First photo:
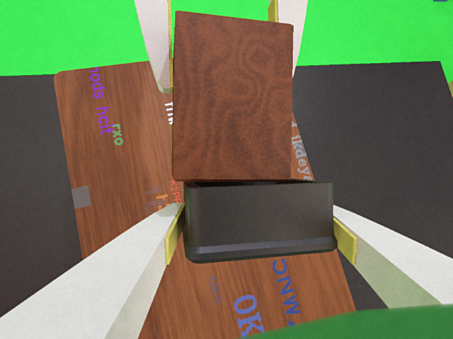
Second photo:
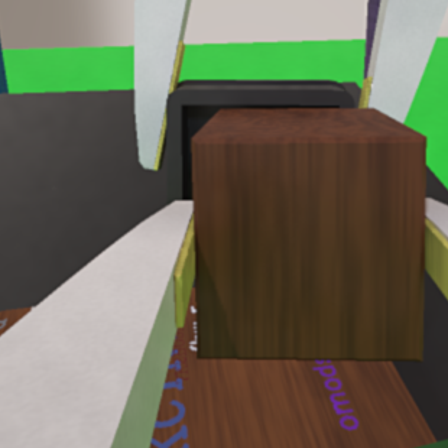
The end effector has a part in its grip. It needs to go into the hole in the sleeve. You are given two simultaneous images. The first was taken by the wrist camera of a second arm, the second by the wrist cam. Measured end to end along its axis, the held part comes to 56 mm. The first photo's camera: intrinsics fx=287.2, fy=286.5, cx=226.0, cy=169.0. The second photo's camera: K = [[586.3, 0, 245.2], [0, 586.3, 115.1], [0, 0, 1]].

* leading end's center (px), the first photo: (223, 178)
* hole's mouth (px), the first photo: (246, 181)
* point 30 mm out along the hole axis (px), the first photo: (244, 109)
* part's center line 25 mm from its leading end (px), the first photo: (223, 117)
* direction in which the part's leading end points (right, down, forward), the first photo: [-0.01, 1.00, 0.02]
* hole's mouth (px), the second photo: (259, 182)
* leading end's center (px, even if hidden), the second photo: (296, 183)
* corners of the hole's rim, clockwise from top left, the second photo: (181, 104), (339, 105), (336, 257), (182, 257)
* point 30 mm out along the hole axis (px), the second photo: (261, 213)
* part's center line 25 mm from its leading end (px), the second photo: (300, 207)
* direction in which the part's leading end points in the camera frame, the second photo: [0.05, -0.10, 0.99]
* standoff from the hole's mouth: 2 mm
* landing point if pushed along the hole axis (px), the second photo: (296, 182)
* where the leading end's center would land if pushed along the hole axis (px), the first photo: (223, 182)

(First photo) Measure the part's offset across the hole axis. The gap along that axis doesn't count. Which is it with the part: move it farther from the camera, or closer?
Move it farther from the camera, 2 mm.

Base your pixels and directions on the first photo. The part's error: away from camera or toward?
Toward the camera.

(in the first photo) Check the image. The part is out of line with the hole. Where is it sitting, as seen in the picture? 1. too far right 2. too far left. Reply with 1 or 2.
2

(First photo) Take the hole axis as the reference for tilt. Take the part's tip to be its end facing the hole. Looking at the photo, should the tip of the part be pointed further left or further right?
It should be pointed further right.

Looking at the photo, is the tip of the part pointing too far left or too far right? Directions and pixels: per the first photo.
It's pointing too far left.

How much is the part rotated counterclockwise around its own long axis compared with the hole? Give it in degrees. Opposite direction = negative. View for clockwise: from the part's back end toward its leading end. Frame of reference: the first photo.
1

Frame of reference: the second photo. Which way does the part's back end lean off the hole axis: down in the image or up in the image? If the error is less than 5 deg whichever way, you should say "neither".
neither
